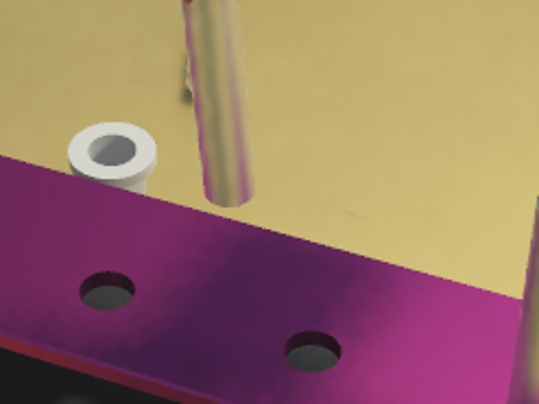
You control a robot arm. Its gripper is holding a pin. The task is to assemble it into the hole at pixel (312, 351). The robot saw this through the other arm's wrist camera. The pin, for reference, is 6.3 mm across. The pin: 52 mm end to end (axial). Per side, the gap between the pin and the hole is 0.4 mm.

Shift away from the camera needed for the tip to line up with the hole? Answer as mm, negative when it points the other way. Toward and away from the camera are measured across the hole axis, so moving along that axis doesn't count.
-9.0

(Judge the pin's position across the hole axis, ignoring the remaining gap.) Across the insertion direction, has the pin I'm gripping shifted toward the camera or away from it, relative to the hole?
It has shifted away from the camera.

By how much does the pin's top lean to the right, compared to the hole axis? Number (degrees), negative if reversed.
-5

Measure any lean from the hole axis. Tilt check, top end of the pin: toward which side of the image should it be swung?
Right

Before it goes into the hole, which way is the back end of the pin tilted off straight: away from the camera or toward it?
The back end is tilted 2° away from the camera.

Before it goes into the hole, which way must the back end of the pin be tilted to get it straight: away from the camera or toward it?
The back end must be tilted 2° toward the camera.

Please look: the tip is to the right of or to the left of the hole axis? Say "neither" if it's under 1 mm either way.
left

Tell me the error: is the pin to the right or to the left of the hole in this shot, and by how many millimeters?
To the left, 10.2 millimeters

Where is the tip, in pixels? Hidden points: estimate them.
[230, 193]

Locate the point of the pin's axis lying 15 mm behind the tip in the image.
[219, 92]

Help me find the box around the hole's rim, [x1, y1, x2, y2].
[283, 330, 341, 372]

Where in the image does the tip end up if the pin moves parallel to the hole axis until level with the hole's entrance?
[230, 297]

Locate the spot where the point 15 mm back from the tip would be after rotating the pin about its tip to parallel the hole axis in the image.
[230, 95]
